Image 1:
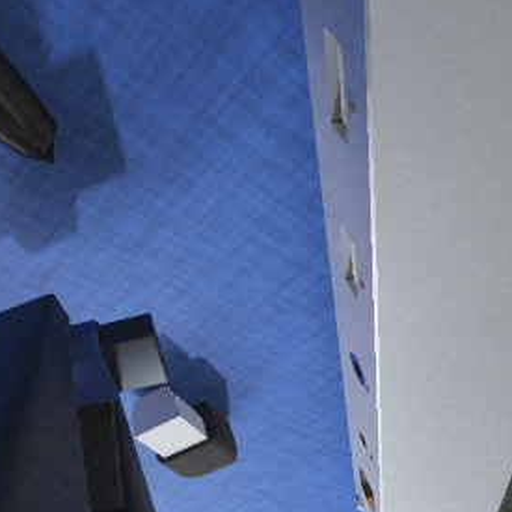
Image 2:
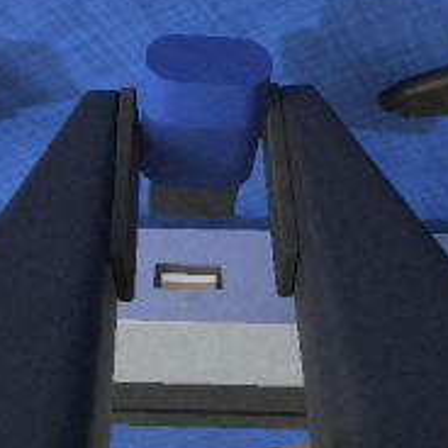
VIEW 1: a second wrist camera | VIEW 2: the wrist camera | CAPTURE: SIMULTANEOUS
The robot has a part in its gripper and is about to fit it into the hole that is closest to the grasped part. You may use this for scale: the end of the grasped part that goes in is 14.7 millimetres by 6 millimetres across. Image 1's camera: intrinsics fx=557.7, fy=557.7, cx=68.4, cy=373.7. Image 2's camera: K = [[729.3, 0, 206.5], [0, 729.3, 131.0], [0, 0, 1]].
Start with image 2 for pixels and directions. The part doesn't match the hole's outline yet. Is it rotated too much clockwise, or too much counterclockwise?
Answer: It's rotated too much counterclockwise.
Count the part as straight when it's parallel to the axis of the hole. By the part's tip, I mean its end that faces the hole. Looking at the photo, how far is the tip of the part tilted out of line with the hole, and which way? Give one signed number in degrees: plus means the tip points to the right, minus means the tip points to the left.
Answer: -7°
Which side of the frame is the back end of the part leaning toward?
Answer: Right
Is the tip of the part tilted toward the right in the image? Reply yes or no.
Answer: no
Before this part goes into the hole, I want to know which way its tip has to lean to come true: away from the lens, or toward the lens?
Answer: Away from the lens
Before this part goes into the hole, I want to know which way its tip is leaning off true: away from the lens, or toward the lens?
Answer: Toward the lens
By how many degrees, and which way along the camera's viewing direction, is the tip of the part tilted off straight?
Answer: 3° toward the camera
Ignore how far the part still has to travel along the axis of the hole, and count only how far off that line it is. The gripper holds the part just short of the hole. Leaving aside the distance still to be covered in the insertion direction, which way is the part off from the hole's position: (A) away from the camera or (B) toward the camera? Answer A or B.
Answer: B
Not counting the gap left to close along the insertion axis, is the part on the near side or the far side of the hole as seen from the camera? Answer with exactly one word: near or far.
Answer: near
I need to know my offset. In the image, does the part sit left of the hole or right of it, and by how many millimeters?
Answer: Right of it, 1 mm
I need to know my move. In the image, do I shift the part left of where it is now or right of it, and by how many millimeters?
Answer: Left of it, 1 mm
